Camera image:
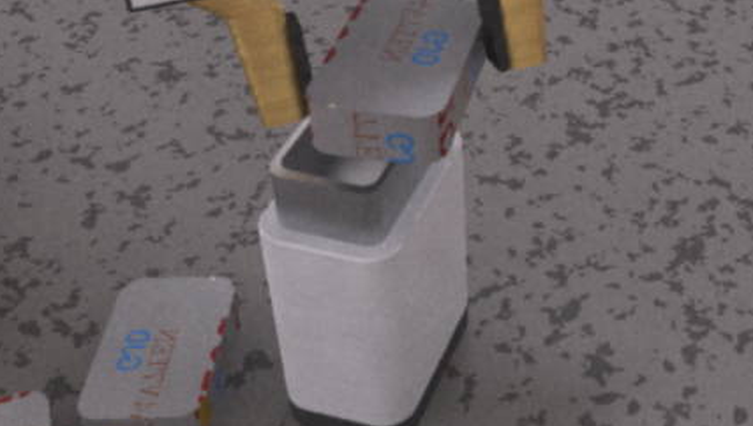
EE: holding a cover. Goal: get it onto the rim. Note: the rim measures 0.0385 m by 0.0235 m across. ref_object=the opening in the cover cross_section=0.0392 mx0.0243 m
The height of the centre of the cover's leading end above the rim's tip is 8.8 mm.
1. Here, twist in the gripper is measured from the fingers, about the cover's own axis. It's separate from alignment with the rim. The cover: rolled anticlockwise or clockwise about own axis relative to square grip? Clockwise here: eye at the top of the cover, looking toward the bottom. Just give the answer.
clockwise
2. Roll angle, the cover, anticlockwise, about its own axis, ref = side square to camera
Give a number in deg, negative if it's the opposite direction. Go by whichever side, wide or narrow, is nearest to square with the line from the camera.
-18
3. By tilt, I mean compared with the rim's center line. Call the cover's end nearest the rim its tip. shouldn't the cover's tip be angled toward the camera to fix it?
no
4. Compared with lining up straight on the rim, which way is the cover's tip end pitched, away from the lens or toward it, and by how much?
Toward the lens, 2°
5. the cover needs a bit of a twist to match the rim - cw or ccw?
cw
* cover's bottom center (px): [404, 96]
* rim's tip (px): [360, 126]
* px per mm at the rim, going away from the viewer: 3.0
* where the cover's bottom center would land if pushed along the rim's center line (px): [406, 128]
